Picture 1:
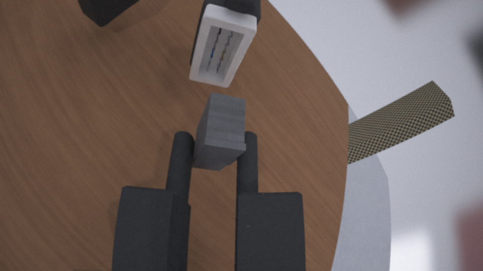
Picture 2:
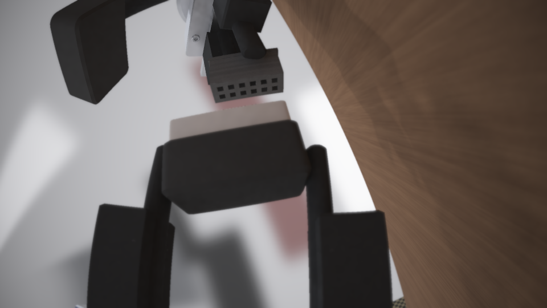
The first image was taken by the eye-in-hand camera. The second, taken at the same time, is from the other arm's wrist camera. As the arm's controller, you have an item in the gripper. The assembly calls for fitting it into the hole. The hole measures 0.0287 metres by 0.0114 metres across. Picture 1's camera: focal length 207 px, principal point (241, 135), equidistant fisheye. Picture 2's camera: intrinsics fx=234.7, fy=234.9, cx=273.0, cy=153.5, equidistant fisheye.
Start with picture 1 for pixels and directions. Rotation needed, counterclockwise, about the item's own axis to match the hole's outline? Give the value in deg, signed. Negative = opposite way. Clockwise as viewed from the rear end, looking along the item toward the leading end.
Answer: 1

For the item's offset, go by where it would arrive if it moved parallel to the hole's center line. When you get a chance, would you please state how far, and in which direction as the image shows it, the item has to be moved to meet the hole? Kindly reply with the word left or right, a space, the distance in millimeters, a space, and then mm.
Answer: left 3.1 mm

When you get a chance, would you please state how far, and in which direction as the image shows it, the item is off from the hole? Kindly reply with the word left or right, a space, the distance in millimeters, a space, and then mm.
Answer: right 3.1 mm

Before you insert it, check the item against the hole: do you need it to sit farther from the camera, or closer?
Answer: Closer

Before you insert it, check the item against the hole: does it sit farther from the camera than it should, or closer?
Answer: Farther

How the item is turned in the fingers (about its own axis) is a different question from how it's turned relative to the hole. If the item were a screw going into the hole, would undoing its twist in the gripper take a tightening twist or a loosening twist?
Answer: It would take a loosening twist of 21 degrees.
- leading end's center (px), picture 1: (217, 115)
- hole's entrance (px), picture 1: (217, 57)
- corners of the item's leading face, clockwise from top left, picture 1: (211, 91), (245, 98), (222, 131), (196, 127)
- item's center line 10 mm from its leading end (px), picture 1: (215, 141)
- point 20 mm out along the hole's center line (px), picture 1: (210, 101)
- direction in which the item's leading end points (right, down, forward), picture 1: [0.04, -0.93, 0.38]
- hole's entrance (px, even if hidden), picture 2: (230, 126)
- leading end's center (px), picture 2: (248, 88)
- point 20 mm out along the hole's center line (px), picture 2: (226, 83)
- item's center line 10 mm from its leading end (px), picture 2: (245, 72)
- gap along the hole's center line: 20.0 mm
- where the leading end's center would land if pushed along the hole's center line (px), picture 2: (255, 129)
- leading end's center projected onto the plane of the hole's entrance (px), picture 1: (223, 73)
